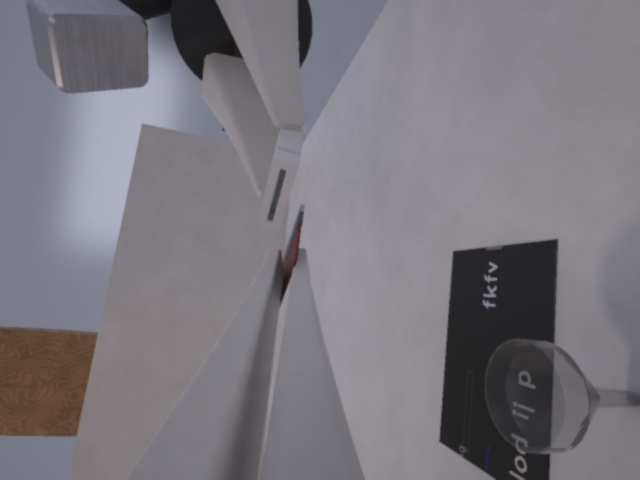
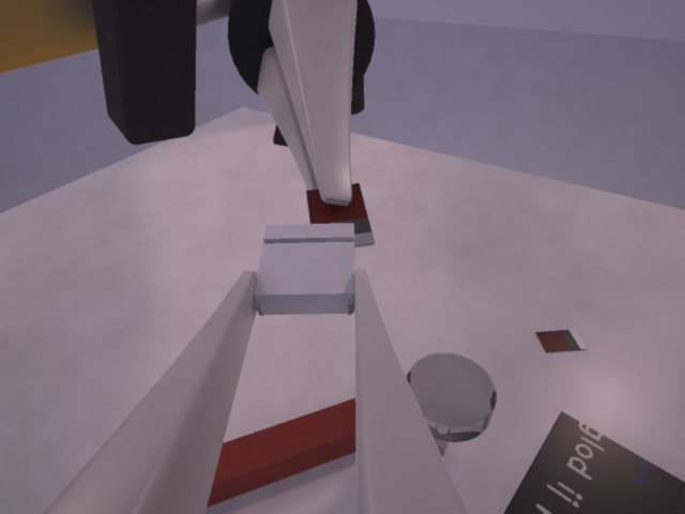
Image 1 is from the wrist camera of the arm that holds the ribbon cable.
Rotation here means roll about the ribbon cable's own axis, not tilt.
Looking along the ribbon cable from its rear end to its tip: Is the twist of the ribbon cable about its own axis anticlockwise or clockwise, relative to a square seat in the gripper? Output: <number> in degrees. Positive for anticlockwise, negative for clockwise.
-22

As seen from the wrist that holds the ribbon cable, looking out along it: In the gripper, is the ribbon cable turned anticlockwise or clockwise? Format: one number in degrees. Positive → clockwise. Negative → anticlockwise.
+22

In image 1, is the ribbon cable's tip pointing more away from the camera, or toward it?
away
